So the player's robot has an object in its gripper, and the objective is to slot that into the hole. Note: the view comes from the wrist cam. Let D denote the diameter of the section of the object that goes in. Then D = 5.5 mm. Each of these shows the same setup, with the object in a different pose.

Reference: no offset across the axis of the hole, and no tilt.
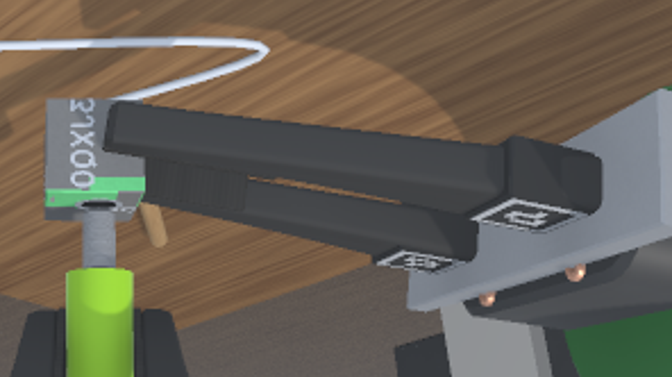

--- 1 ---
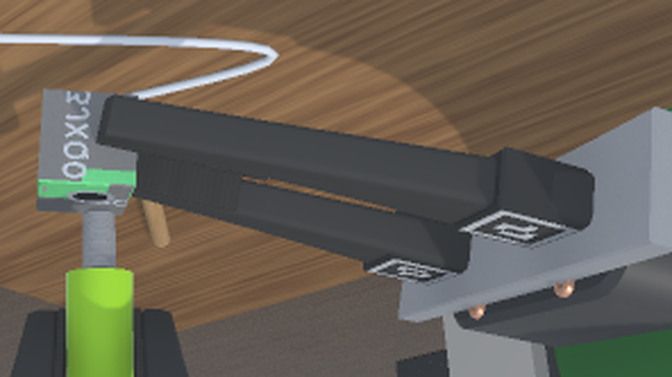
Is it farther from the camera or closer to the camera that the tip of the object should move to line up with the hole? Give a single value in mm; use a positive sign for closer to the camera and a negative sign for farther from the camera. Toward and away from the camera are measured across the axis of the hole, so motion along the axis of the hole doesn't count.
-0.8
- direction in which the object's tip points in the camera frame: [-0.01, -0.98, 0.21]

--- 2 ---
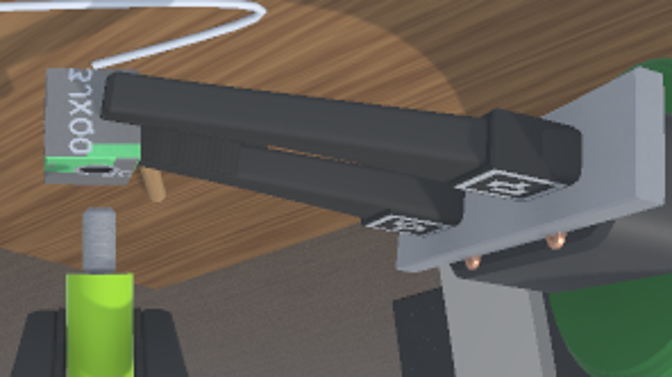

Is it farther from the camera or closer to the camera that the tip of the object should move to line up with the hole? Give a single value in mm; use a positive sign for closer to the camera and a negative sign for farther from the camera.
-8.2
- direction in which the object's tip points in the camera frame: [0.00, -1.00, 0.05]

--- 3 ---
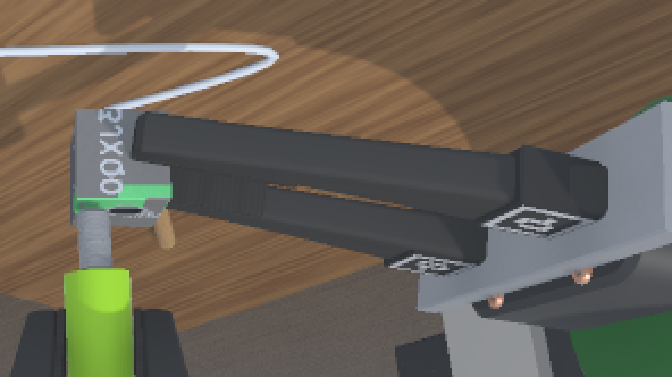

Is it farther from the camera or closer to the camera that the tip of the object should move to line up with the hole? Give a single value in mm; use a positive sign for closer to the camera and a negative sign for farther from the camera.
-6.2
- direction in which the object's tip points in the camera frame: [-0.06, -0.98, 0.18]

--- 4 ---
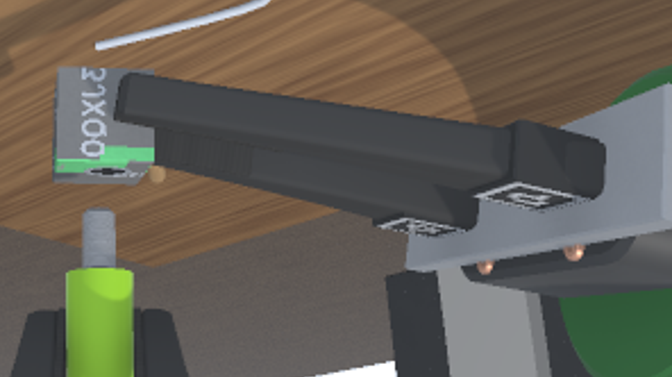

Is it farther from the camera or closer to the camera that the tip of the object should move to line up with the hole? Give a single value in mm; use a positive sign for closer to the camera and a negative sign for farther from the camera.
-0.7
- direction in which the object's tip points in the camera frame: [-0.01, -0.98, 0.21]

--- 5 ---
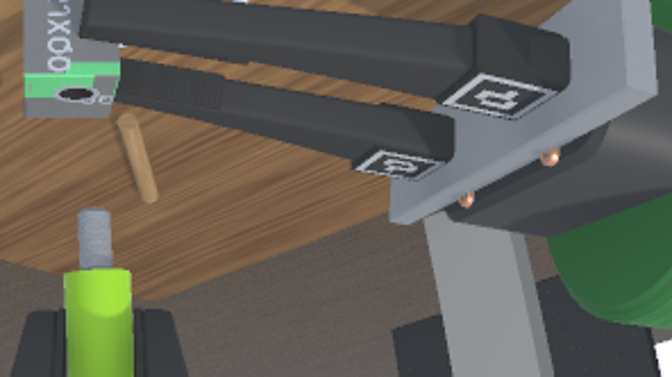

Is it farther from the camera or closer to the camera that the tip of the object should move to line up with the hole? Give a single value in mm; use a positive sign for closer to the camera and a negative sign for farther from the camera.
0.8
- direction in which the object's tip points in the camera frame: [-0.05, -0.98, 0.17]
